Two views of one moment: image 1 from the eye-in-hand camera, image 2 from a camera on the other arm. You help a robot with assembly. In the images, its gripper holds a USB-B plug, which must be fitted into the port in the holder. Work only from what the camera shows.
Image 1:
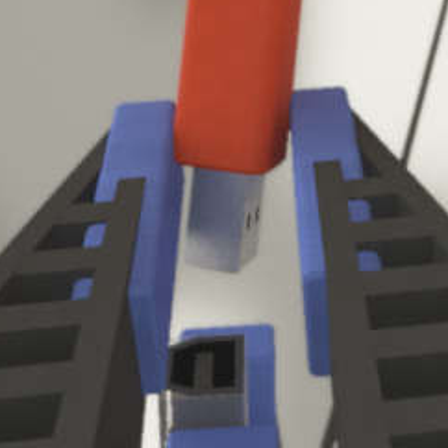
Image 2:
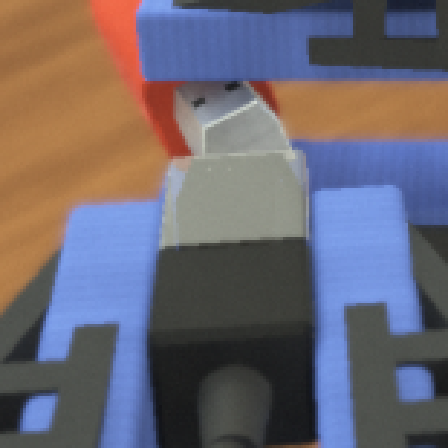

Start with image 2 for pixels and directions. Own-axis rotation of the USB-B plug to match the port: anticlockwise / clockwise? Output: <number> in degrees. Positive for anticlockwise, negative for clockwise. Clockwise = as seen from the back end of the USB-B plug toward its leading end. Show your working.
Across its leading end, its midline runs from (205, 166) to (283, 127)
Matched to the port, that would run from (202, 155) to (286, 139)
So it's rolled about 17° clockwise
Answer: +17
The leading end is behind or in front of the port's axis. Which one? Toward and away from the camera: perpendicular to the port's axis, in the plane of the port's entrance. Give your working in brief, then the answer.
Image 2: leading end at (244, 146), port at (241, 208)
Image 1: leading end at (219, 260), port at (203, 365)
Let g be the gap along the axis, d the offset away from image 2's camera, and s the offset to the right in image 2
s ≈ 0.1 mm
In image 2 it looks 5.7 mm out along the axis: 0.53 g - 0.85 d = 5.7
In image 1 it looks 11.4 mm out along the axis: 0.78 g + 0.01 d - 0.62 s = 11.4
Solving: g = 14.7 mm, d = 2.4 mm
Answer: Behind
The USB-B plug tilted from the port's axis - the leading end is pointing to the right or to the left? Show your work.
Leading end at (244, 146)
10 mm back along its center line: (218, 111)
If it were straight, that would be at (246, 96)
The difference has a component of 27.2 px to the left
At about 10.14 px/mm, that's 27.2 / 10.14 = 2.7 mm
Its back end leans asin(2.7 / 10) = 16° that way, so its leading end points to the right
Answer: Right
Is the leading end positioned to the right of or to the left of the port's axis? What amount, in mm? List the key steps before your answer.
Leading end at (244, 146), port at (241, 208)
Gap along the axis ≈ 14.6 mm
Pushed straight in, it lands at (241, 233)
Its miss has a component of 1.5 px to the right
Scale that way ≈ 12.0 px/mm
Offset = 1.5 / 12.0 = 0.1 mm
Answer: Right, 0.1 mm
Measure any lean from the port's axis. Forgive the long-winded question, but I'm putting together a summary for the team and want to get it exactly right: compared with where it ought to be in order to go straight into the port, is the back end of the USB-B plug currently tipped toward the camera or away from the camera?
Away
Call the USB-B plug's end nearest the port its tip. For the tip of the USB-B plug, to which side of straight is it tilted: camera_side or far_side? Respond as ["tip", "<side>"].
["tip", "camera_side"]
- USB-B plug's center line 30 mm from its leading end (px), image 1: (244, 16)
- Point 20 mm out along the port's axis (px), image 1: (198, 222)
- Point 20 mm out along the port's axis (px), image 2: (245, 97)
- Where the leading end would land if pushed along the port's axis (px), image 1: (222, 363)
